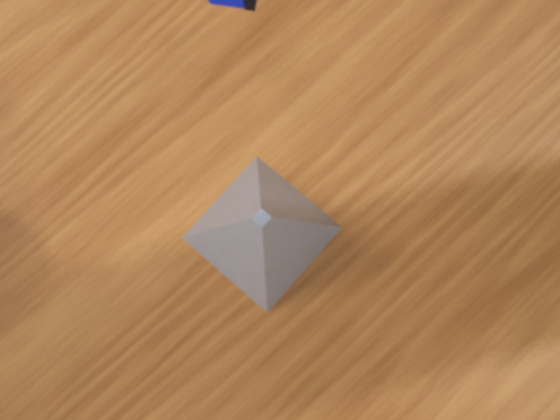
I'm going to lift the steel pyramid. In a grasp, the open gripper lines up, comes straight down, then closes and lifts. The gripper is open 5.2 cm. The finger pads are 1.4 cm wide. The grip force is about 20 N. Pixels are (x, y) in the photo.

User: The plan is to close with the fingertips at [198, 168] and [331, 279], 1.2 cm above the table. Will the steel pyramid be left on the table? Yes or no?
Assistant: Yes
